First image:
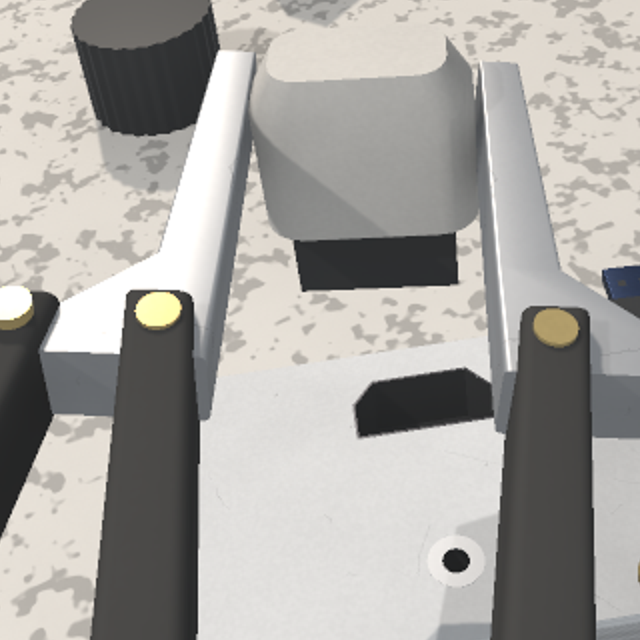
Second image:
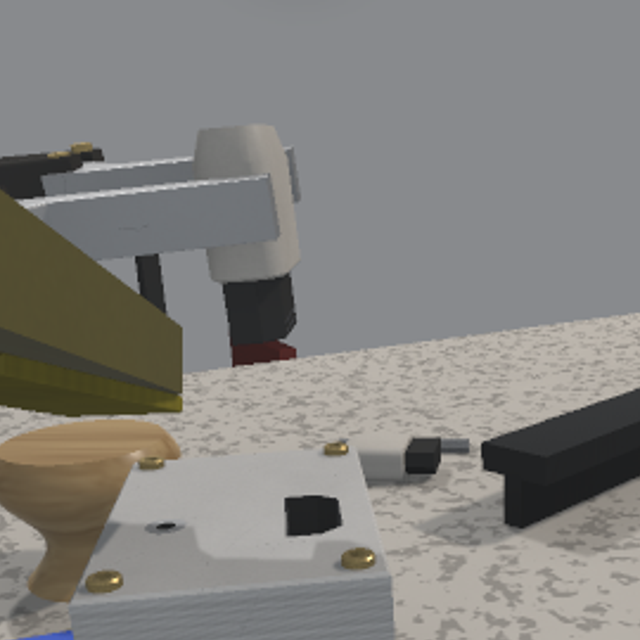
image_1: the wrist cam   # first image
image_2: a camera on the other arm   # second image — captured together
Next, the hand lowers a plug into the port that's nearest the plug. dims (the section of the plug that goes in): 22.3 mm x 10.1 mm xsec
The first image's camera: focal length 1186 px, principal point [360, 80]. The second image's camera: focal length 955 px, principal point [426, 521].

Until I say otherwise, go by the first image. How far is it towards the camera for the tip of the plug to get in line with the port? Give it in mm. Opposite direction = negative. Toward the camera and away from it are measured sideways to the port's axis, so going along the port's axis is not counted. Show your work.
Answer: The first image: tip at [380, 263], port at [423, 400]
The second image: tip at [267, 332], port at [312, 514]
Let g be the gap along the axis, d the offset away from the first image's camera, and s the offset to the right in the first image
s ≈ -4.4 mm
In the first image it looks 19.7 mm out along the axis: 0.65 g + 0.76 d + 0.01 s = 19.7
In the second image it looks 36.9 mm out along the axis: 0.94 g - 0.02 d - 0.35 s = 36.9
Solving: g = 37.5 mm, d = -6.1 mm
Final answer: -6.1
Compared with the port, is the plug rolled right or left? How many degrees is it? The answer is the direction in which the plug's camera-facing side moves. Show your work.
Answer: Across its tip, its midline runs from [304, 267] to [457, 260]
Matched to the port, that would run from [304, 275] to [456, 252]
So it's rolled about 8° left
Final answer: Left, 8°
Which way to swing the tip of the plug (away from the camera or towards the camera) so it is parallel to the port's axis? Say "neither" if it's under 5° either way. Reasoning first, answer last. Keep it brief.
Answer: If it were straight, the plug would be seen about 47° from end-on
It's seen about 44° from end-on
Its top leans 47 - 44 = 3° towards the camera, so its tip points away from the camera
Final answer: neither
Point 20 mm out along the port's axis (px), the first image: [415, 315]
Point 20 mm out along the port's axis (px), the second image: [305, 422]
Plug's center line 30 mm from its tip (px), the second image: [244, 174]
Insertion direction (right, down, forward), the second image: [0.03, 0.93, 0.36]
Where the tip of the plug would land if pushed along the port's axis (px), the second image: [283, 508]
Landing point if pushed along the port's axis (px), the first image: [400, 433]
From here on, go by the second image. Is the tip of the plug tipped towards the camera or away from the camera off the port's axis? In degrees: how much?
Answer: 0°
